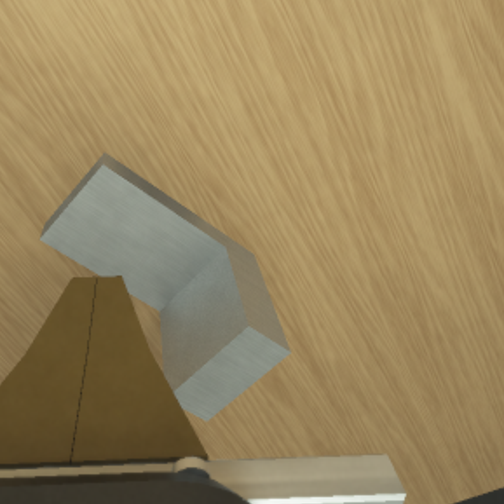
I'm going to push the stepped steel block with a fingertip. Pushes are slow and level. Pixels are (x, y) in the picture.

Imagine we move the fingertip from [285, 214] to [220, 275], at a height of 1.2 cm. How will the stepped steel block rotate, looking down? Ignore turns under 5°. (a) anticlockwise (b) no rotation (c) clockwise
c
